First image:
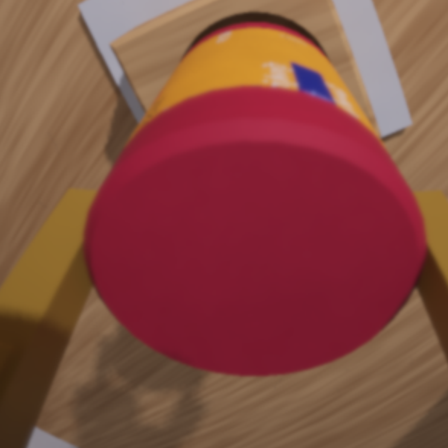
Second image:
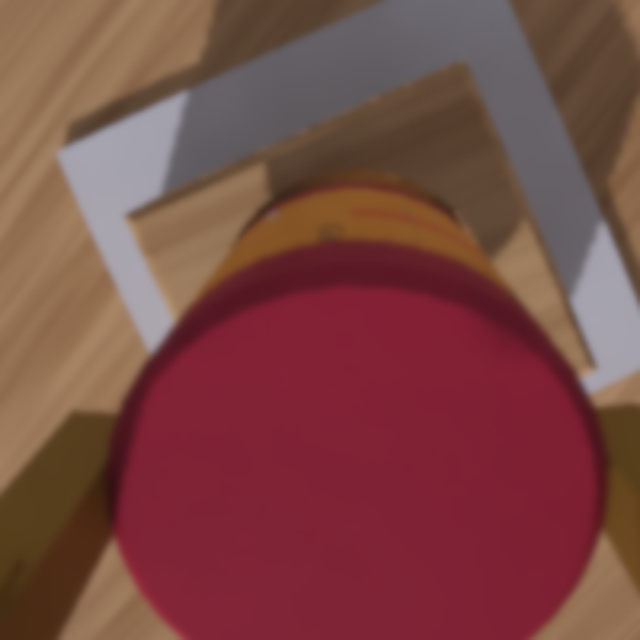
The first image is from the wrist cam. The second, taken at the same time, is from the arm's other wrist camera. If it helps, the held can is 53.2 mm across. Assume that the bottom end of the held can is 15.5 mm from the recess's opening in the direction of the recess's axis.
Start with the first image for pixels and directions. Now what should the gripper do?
It's lined up and straight, so guide it straight in.
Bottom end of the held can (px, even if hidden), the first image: (255, 107)
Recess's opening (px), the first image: (255, 91)
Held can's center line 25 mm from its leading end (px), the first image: (254, 142)
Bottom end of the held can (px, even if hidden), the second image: (355, 325)
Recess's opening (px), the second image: (355, 305)
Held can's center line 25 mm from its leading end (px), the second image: (356, 367)
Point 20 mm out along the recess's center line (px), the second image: (355, 332)
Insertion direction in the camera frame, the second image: [0.00, -0.01, 1.00]
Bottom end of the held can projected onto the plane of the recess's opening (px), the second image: (355, 305)
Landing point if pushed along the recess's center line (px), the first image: (255, 91)
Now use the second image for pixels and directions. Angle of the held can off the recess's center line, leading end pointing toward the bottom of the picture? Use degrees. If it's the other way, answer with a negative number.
0
